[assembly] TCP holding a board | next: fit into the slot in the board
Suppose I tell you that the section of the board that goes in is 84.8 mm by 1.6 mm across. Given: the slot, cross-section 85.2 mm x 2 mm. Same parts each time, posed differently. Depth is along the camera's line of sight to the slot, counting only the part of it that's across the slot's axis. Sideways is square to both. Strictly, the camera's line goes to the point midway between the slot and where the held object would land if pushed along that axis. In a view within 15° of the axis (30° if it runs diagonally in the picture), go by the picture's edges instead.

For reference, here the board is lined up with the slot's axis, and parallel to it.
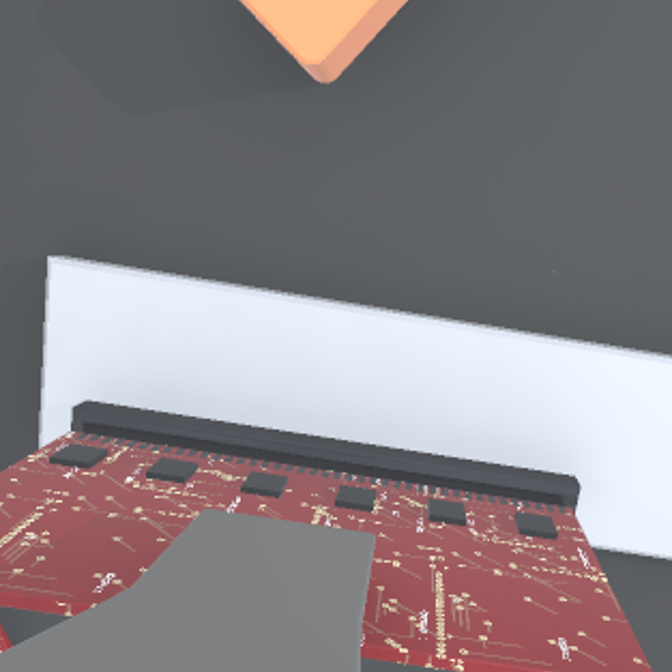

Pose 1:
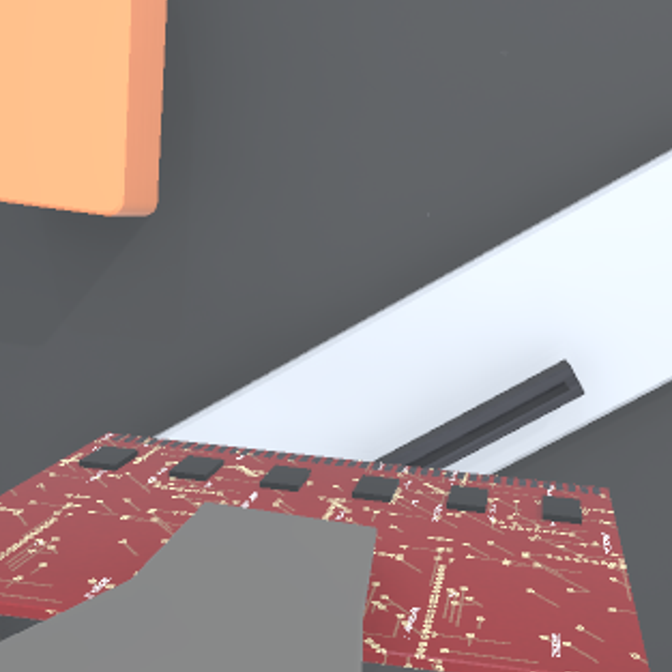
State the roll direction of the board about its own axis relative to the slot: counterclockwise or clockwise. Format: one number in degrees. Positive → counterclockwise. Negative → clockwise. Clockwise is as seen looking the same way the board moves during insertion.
-33
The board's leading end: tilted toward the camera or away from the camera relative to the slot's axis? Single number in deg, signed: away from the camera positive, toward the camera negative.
-4
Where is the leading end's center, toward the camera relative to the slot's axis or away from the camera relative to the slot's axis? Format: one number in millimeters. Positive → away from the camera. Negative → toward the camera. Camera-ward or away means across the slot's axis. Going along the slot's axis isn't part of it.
-9.3
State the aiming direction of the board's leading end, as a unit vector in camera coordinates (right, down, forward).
[0.11, -0.30, 0.95]

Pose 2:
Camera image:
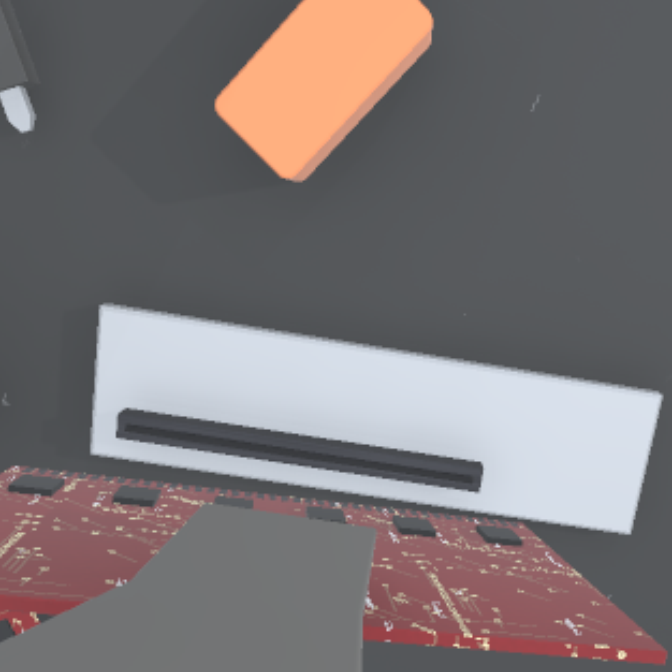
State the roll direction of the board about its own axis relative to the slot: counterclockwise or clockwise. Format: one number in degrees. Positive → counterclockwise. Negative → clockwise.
0
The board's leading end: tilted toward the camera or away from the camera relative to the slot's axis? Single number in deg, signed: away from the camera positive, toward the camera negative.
+9
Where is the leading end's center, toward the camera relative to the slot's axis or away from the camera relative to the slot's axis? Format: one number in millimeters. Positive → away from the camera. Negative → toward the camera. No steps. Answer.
-11.1
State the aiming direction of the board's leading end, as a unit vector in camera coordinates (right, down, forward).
[-0.18, -0.18, 0.97]
